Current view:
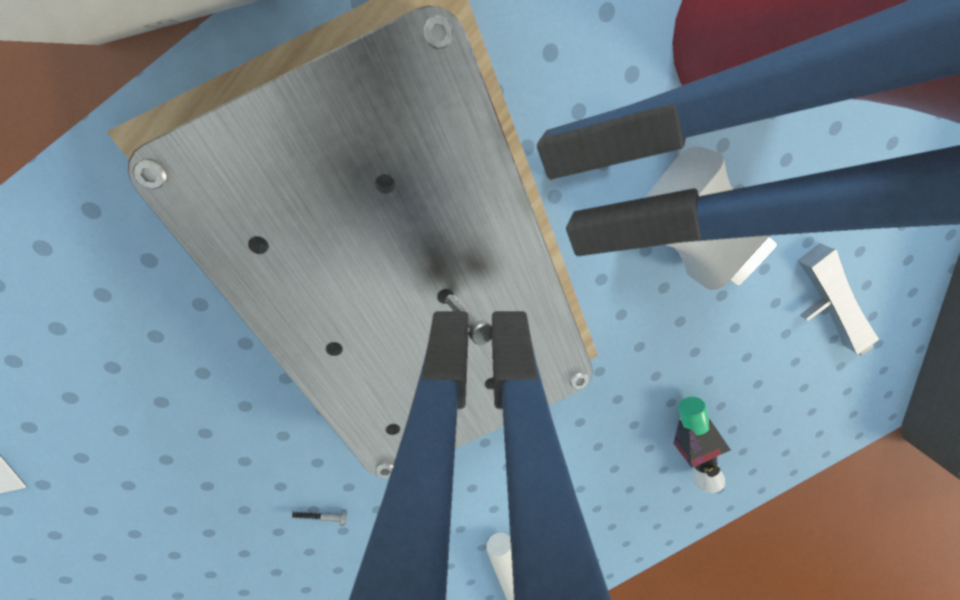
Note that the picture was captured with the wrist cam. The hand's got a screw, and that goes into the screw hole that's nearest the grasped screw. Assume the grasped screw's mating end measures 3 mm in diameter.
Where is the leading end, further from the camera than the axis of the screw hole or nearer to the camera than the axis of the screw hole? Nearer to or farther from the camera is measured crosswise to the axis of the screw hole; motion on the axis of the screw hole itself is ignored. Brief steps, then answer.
Leading end at x=450, y=299, screw hole at x=445, y=296
Gap along the axis ≈ 0.5 mm
Pushed straight in, it lands at x=450, y=298
Its miss has a component of 3.7 px further from the camera
Scale that way ≈ 3.36 px/mm
Offset = 3.7 / 3.36 = 1.1 mm
Answer: Further
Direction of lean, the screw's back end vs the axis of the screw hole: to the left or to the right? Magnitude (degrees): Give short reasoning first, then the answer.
Leading end at x=450, y=299
20 mm back along its center line: x=483, y=334
If it were straight, that would be at x=461, y=339
The difference has a component of 22.2 px to the right
At about 4.39 px/mm, that's 22.2 / 4.39 = 5.1 mm
Its back end leans asin(5.1 / 20) = 15° that way, so its leading end points to the left
Answer: 15 deg right
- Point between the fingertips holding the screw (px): x=480, y=324
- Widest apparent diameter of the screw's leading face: 11 px
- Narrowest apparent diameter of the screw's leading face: 9 px
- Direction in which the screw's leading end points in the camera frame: [-0.43, -0.40, 0.81]
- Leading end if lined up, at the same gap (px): x=445, y=297
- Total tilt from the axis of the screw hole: 15 deg
